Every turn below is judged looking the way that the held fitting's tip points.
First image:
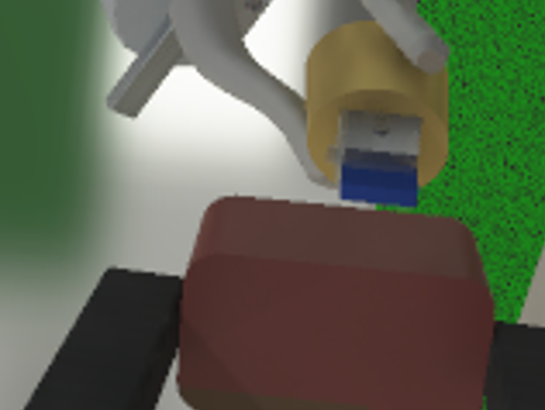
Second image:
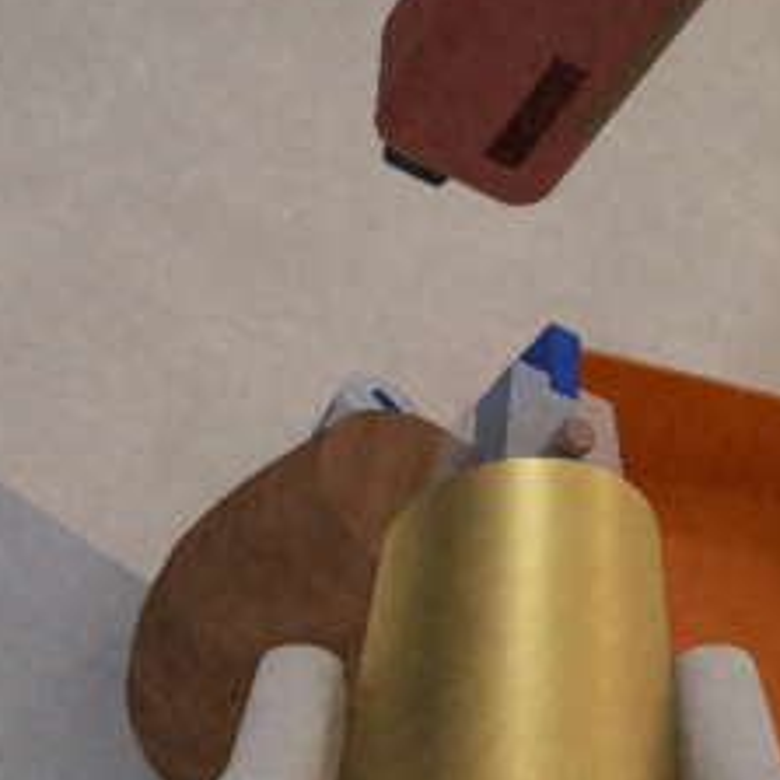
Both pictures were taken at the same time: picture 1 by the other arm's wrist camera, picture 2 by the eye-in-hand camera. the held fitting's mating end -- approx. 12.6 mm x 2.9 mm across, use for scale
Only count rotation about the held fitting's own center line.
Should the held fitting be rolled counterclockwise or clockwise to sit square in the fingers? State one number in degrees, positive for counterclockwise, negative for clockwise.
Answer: 31.8
